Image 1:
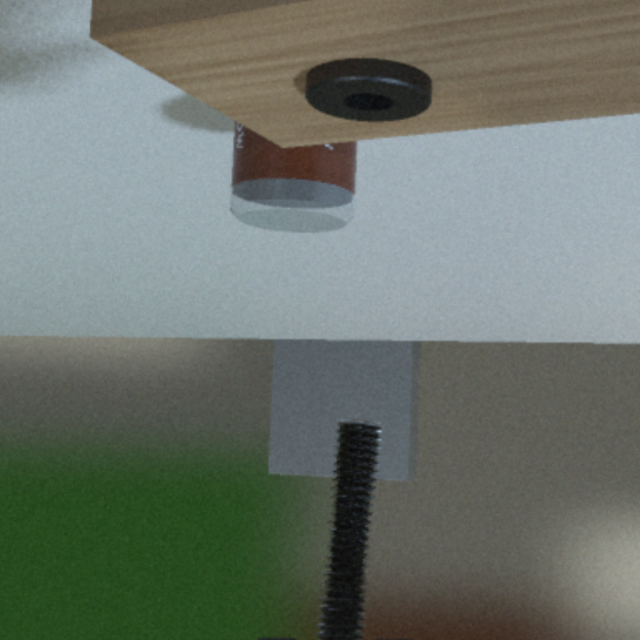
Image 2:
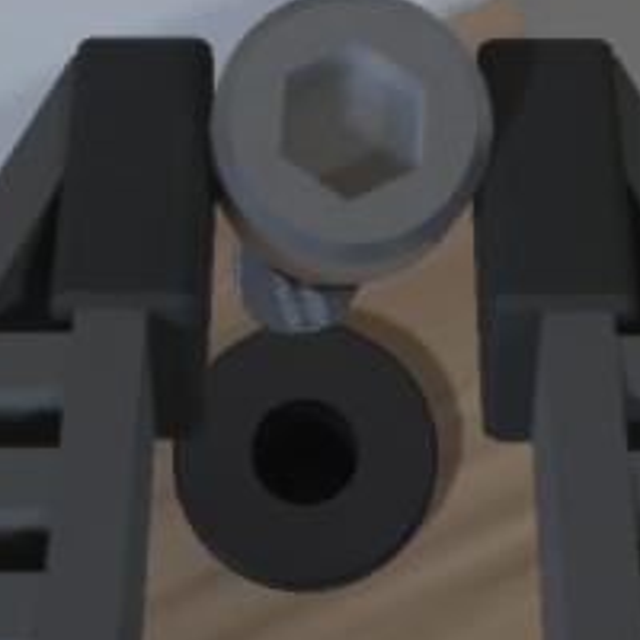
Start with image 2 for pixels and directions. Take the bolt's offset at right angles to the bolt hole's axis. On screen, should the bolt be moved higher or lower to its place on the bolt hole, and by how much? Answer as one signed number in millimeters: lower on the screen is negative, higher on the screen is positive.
-1 mm
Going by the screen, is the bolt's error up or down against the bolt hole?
The error is up on the screen.
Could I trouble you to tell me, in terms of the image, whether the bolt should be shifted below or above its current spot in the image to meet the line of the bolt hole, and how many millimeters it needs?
Below, 1 mm
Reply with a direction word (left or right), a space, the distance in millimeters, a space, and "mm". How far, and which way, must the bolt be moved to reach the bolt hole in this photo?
right 1 mm
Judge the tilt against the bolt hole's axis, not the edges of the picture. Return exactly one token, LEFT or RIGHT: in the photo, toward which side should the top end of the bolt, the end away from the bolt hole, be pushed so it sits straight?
LEFT
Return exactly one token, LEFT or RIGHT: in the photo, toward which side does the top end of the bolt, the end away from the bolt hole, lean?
RIGHT
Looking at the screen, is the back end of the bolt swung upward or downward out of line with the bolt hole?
downward
